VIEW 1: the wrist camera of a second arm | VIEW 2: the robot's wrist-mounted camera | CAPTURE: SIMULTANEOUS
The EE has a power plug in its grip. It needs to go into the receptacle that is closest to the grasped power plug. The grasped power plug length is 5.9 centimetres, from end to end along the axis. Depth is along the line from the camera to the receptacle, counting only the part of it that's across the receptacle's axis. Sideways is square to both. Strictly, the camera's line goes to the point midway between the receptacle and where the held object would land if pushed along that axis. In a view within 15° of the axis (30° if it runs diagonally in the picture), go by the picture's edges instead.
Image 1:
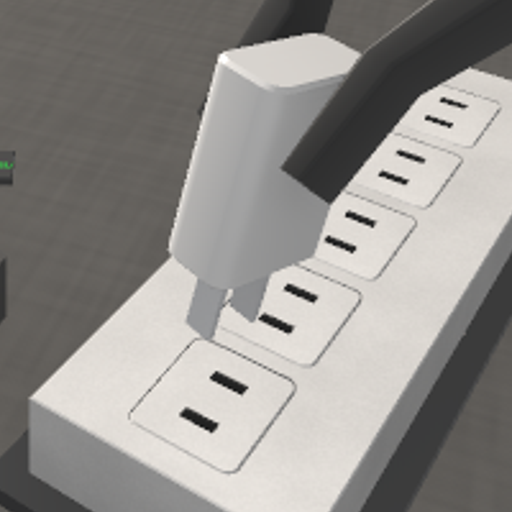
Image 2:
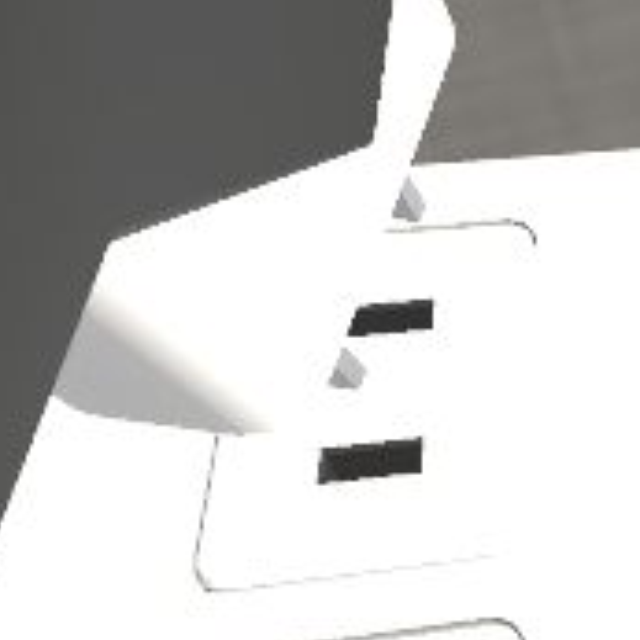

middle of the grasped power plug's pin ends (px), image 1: (220, 322)
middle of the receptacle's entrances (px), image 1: (214, 401)
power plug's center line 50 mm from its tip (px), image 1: (286, 104)
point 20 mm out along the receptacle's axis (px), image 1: (223, 328)
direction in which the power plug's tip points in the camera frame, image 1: [-0.16, 0.88, 0.44]
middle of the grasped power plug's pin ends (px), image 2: (352, 289)
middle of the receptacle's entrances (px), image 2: (378, 386)
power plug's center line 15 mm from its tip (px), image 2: (284, 205)
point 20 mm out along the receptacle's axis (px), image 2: (328, 261)
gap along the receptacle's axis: 19.1 mm
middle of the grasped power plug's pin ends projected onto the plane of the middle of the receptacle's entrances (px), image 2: (397, 407)
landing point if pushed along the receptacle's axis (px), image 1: (211, 391)
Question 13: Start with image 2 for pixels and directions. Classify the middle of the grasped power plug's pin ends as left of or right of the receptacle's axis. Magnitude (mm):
right, 0.8 mm
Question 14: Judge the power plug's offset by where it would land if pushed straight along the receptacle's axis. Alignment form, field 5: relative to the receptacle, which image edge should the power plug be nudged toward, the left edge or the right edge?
Left edge
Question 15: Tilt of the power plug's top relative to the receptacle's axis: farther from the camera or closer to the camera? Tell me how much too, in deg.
closer, 6°
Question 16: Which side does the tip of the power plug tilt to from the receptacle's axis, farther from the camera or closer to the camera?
farther
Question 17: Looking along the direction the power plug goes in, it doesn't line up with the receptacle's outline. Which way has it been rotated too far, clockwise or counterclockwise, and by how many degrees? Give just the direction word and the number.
clockwise 16
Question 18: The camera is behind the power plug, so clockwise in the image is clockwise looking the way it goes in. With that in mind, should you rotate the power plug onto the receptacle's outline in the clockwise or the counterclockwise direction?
Rotate it in the counterclockwise direction.
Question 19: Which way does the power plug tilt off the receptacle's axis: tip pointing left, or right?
right
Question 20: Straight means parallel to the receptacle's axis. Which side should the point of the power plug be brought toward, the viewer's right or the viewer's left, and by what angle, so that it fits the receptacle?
The viewer's left, 7°
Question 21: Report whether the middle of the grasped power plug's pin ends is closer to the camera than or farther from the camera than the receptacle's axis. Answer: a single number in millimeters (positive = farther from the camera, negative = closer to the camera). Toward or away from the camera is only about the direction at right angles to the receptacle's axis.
-2.5
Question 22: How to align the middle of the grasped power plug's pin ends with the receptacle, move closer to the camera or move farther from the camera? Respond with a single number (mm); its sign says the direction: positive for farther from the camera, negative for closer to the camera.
2.5
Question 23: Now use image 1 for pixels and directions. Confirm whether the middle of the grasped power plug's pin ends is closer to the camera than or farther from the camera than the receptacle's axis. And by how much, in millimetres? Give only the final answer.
farther, 2.5 mm
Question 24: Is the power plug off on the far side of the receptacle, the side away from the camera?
Yes
